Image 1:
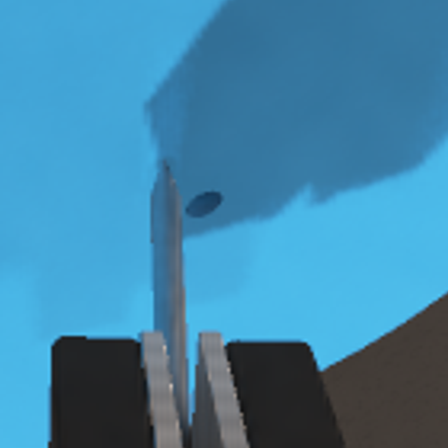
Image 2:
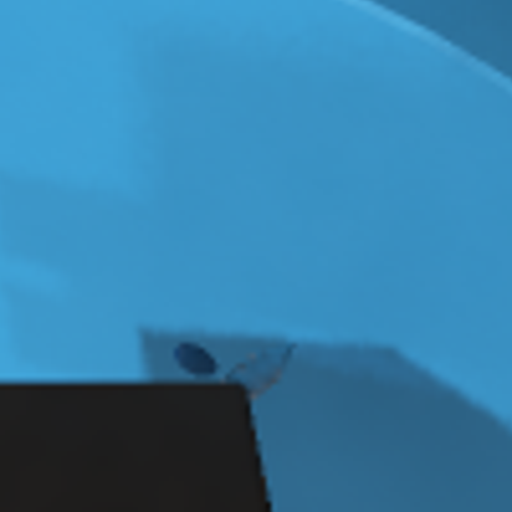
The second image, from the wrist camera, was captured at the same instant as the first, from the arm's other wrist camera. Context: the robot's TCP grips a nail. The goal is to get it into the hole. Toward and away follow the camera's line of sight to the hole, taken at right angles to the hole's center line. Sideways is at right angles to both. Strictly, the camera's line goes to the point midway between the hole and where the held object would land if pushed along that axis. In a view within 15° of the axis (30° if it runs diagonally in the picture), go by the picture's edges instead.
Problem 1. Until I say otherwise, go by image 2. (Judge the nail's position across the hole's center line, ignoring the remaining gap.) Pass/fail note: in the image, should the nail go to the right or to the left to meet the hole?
To the left
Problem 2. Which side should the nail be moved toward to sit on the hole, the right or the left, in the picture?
left
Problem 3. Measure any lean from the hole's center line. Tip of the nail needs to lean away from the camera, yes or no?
No
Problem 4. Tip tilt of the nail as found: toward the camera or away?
As found, the tip is tilted 16° away from the camera.
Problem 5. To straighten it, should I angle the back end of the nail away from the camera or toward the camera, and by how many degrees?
Away from the camera, 16 degrees
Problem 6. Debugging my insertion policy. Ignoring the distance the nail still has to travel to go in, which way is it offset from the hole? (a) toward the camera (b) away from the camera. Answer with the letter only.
a
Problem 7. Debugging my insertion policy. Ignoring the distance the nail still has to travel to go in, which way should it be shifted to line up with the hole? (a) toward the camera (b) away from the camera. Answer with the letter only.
b
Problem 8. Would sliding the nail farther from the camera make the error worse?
No
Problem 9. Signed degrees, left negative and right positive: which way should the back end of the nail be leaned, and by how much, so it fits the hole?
+13°
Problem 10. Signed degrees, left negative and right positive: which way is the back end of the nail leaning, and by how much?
-13°
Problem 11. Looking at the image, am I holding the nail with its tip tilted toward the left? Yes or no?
No
